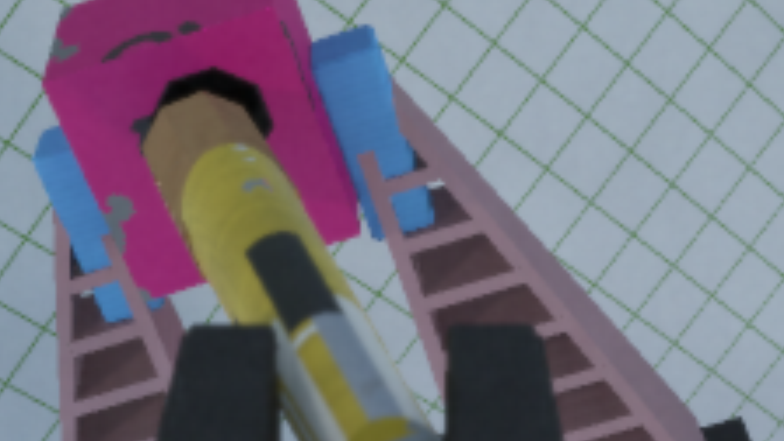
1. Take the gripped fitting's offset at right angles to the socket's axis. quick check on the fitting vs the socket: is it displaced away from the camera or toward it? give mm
away from the camera, 1 mm

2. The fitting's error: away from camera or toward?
Away from the camera.

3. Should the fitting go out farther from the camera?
No

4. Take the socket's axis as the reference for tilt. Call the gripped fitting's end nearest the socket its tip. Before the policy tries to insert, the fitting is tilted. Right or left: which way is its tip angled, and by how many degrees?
Left, 14 degrees

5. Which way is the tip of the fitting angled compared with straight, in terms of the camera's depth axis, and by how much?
Away from the camera, 5°

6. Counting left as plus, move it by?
-2 mm

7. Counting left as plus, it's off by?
2 mm
